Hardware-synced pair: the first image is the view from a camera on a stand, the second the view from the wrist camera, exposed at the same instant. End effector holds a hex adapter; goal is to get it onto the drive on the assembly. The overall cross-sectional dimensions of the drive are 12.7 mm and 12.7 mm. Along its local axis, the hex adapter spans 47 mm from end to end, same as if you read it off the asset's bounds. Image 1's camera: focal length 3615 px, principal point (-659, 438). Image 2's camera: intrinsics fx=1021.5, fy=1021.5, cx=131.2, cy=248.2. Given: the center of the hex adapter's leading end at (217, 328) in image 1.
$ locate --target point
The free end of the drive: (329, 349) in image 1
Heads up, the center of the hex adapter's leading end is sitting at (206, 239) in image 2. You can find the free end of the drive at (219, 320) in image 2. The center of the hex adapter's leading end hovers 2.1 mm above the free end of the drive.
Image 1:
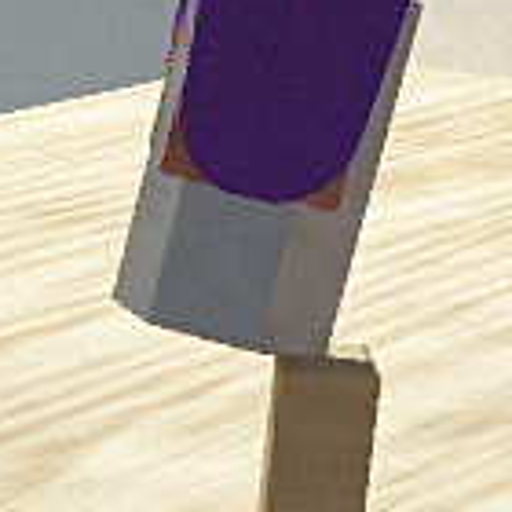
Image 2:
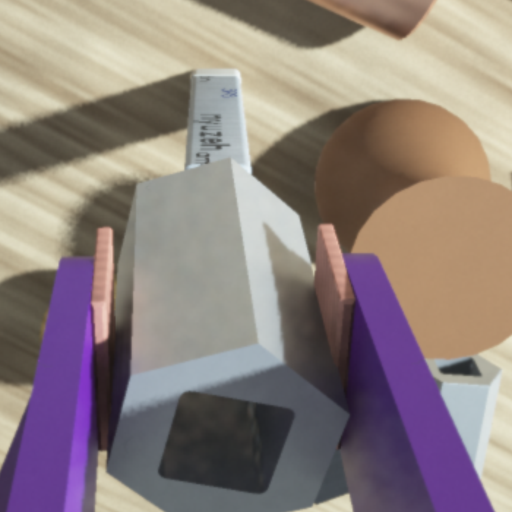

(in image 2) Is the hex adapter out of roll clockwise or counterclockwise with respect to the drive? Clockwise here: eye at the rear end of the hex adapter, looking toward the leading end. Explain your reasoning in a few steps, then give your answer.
Across its leading end, its midline runs from (127, 224) to (285, 254)
Matched to the drive, that would run from (125, 240) to (288, 238)
So it's rolled about 13° clockwise
Answer: Clockwise

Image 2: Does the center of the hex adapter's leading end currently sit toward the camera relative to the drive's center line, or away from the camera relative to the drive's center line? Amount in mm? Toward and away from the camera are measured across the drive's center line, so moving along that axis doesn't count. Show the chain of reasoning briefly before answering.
Image 2: leading end at (206, 239), drive at (219, 320)
Image 1: leading end at (217, 328), drive at (329, 349)
Let g be the gap along the axis, d the offset away from image 2's camera, and s the offset to the right in image 2
s ≈ -1.9 mm
In image 2 it looks -12.4 mm out along the axis: 0.43 g + 0.9 d + 0.01 s = -12.4
In image 1 it looks 1.2 mm out along the axis: 0.98 g + 0.03 d + 0.21 s = 1.2
Solving: g = 2.1 mm, d = -14.8 mm
Answer: 14.8 mm toward

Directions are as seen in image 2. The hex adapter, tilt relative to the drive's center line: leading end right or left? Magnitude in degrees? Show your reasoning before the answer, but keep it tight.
Leading end at (206, 239)
30 mm back along its center line: (217, 356)
If it were straight, that would be at (205, 325)
The difference has a component of 11.2 px right
At about 7.95 px/mm, that's 11.2 / 7.95 = 1.4 mm
Its rear end leans asin(1.4 / 30) = 3° that way, so its leading end points left
Answer: 3° left

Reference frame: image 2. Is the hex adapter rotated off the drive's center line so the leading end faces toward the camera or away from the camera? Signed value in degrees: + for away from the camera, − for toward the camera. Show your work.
If it were straight, the hex adapter would be seen about 21° from end-on
It's seen about 30° from end-on
Its rear end leans 30 - 21 = 9° away from the camera, so its leading end points toward the camera
Answer: -9
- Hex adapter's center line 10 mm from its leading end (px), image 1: (236, 254)
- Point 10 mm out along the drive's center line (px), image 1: (338, 274)
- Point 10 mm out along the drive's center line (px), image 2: (220, 349)
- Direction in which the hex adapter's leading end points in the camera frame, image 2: [0.02, -0.50, 0.86]
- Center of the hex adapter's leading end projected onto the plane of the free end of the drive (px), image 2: (206, 234)
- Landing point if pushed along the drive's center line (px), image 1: (215, 343)

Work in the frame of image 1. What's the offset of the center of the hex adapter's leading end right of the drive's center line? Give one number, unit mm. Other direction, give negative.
-14.4

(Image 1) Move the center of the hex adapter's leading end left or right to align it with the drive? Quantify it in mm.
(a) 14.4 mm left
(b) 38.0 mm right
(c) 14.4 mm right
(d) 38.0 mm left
c
